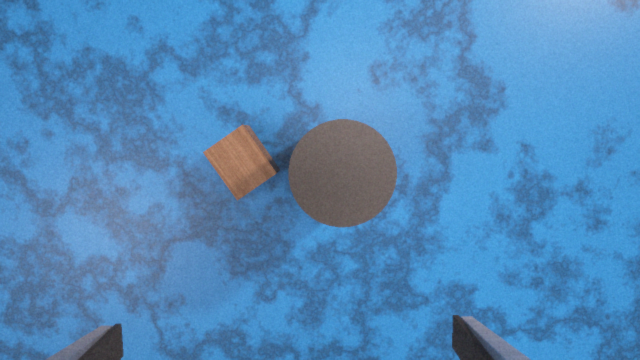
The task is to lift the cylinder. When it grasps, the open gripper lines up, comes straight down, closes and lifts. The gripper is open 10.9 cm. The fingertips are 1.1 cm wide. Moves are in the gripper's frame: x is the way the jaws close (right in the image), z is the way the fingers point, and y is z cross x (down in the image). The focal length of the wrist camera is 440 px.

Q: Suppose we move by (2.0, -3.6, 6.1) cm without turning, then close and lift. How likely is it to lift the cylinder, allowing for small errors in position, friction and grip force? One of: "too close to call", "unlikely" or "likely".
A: too close to call
